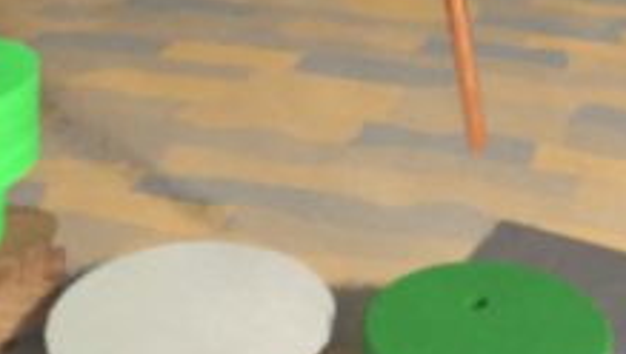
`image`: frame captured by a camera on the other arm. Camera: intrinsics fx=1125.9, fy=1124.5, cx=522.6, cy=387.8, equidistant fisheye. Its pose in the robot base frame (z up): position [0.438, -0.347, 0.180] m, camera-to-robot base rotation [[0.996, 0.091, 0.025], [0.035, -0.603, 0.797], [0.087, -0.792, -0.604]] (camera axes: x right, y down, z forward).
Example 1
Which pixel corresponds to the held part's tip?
[477, 146]

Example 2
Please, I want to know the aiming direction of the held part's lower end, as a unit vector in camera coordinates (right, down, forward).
[0.10, 0.65, 0.75]

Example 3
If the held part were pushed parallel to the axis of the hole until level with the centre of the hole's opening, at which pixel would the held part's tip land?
[466, 306]

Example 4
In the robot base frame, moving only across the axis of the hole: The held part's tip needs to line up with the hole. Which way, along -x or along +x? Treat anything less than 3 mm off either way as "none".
none

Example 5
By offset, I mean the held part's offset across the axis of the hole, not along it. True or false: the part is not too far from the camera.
True

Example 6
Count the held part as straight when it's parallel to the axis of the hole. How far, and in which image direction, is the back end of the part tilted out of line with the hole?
10° to the left

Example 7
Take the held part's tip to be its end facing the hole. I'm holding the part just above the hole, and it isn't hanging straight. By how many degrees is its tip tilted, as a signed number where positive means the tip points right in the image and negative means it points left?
10°

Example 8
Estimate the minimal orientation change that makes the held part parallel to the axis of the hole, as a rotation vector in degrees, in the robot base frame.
[-12, 10, 0]

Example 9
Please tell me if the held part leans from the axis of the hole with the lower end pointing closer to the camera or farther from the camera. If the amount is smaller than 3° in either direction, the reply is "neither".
Farther

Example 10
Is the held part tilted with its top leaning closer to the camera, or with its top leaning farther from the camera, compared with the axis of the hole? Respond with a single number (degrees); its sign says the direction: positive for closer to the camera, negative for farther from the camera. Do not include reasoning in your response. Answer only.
+12

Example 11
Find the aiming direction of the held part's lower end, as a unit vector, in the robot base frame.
[0.17, 0.21, -0.96]
